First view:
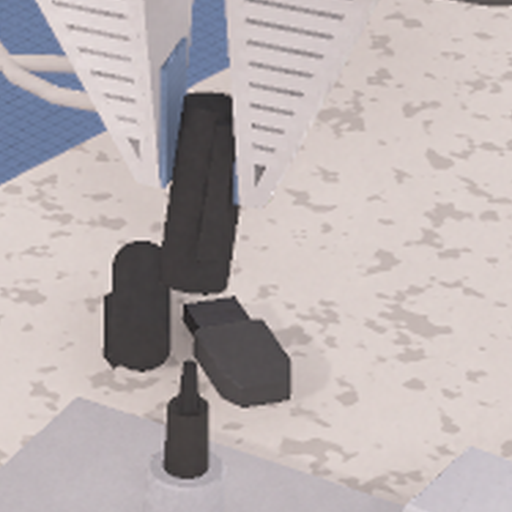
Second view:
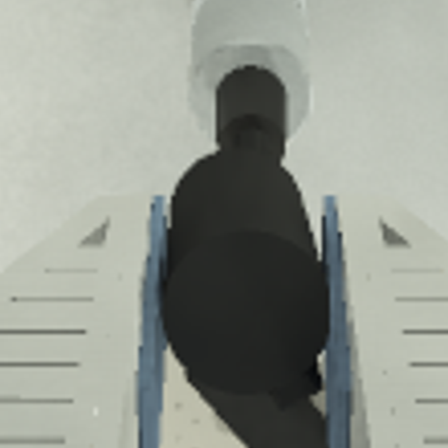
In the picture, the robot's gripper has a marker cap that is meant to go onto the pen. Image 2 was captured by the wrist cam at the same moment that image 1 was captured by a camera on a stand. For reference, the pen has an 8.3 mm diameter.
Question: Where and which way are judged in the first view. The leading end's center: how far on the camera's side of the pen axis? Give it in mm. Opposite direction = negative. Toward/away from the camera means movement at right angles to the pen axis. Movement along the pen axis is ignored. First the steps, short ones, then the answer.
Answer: The first view: leading end at [192, 283], pen at [190, 364]
The second view: leading end at [236, 213], pen at [251, 181]
Let g be the gap along the axis, d the offset away from the first view's camera, and s the offset to the right in the first view
s ≈ -0.2 mm
In the first view it looks 14.2 mm out along the axis: 0.84 g + 0.54 d = 14.2
In the second view it looks 3.0 mm out along the axis: 0.43 g - 0.85 d - 0.29 s = 3.0
Solving: g = 14.4 mm, d = 3.8 mm
So: -3.8
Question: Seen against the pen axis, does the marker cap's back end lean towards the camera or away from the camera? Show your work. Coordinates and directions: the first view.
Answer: Leading end at [192, 283]
30 mm back along its center line: [216, 120]
If it were straight, that would be at [198, 133]
The difference has a component of 18.4 px away from the camera
At about 2.81 px/mm, that's 18.4 / 2.81 = 6.5 mm
Its back end leans asin(6.5 / 30) = 13° that way, so its leading end points towards the camera
So: away
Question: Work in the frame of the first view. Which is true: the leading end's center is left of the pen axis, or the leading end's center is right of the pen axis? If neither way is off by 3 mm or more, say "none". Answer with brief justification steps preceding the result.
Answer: Leading end at [192, 283], pen at [190, 364]
Gap along the axis ≈ 14.5 mm
Pushed straight on, it lands at [189, 352]
Its miss has a component of 1.3 px left
Scale that way ≈ 5.64 px/mm
Offset = 1.3 / 5.64 = 0.2 mm
So: none
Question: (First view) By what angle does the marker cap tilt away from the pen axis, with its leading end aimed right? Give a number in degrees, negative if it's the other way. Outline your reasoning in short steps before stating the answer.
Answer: Leading end at [192, 283]
30 mm back along its center line: [216, 120]
If it were straight, that would be at [198, 133]
The difference has a component of 18.4 px right
At about 5.81 px/mm, that's 18.4 / 5.81 = 3.2 mm
Its back end leans asin(3.2 / 30) = 6° that way, so its leading end points left
So: -6
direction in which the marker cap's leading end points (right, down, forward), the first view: [-0.14, 0.94, 0.32]
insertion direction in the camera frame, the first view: [-0.03, 0.85, 0.52]
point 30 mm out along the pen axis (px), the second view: [253, 331]
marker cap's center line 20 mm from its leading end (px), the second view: [242, 268]
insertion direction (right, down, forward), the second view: [0.00, -0.49, 0.87]
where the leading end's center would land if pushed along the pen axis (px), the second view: [237, 149]
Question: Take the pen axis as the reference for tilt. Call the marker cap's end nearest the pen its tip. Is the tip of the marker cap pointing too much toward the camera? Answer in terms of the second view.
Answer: No
